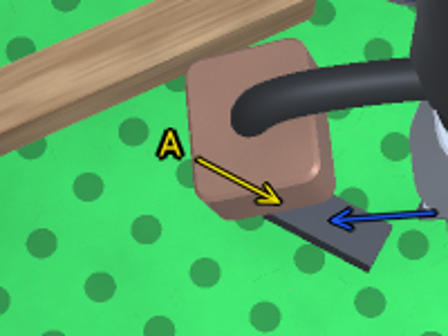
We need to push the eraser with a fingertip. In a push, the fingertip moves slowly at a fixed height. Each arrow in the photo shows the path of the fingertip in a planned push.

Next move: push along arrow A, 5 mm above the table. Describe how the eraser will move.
It slides along with almost no turn.
